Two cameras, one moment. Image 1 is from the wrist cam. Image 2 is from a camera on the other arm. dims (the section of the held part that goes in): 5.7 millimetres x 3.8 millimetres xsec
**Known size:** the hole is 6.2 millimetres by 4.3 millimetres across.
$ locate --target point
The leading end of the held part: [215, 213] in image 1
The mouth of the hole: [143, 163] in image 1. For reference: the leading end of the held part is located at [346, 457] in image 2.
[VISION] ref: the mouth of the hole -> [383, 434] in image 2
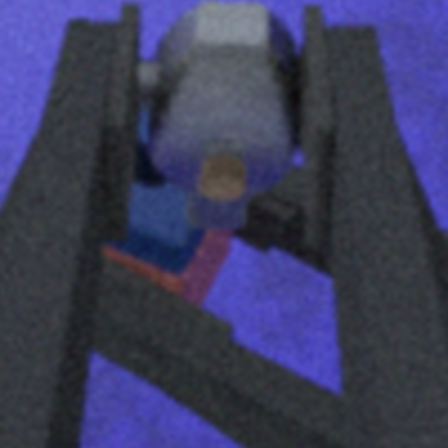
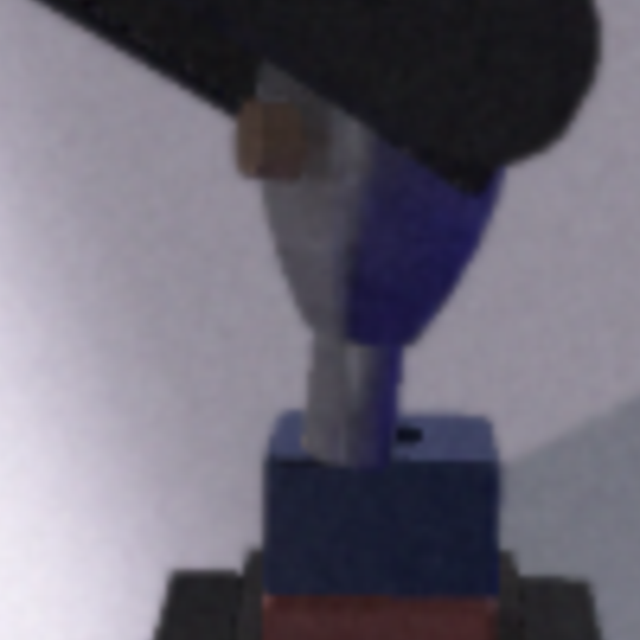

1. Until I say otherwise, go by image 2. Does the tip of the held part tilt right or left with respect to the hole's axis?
left

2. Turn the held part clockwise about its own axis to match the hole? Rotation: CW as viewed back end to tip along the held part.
yes

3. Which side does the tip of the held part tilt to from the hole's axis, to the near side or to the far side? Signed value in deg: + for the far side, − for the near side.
0

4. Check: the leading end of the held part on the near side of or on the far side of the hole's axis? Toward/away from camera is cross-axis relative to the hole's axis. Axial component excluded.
near side

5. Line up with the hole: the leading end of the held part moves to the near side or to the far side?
far side
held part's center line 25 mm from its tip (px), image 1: [229, 54]
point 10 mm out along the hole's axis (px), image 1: [140, 111]
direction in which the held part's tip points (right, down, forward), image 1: [-0.07, 0.60, 0.80]
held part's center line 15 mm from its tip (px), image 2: [377, 163]
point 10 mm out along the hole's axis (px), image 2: [386, 252]
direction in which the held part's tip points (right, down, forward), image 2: [-0.11, 0.97, 0.24]
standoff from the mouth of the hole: 0 mm
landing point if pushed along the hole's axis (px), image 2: [346, 464]
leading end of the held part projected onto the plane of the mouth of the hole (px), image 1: [215, 214]
